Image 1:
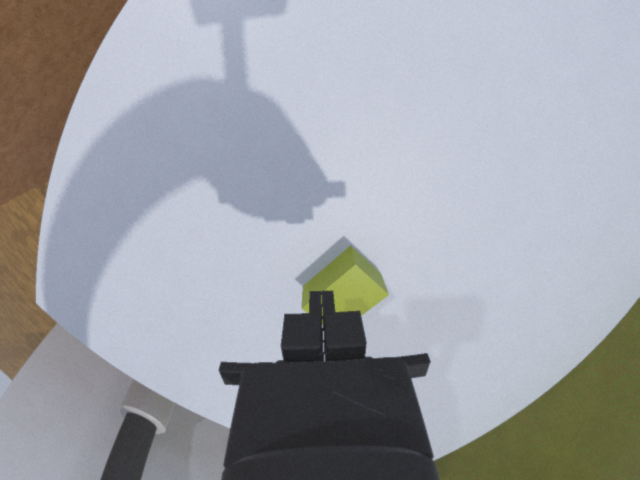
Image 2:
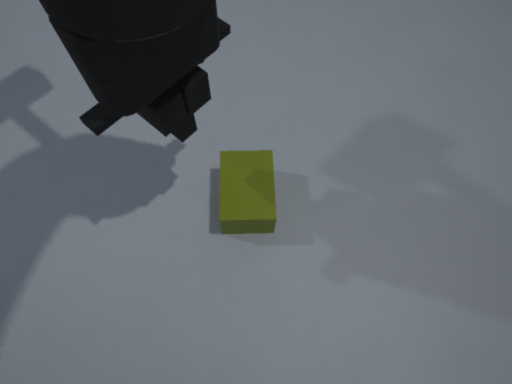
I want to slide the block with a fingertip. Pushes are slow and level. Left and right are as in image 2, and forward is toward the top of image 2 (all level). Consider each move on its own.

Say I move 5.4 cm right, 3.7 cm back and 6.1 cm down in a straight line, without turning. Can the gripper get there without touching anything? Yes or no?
No

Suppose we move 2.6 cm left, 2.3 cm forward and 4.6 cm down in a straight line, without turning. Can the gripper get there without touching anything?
Yes

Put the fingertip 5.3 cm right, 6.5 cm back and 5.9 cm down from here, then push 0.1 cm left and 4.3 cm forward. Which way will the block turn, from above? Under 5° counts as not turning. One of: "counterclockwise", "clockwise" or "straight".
counterclockwise
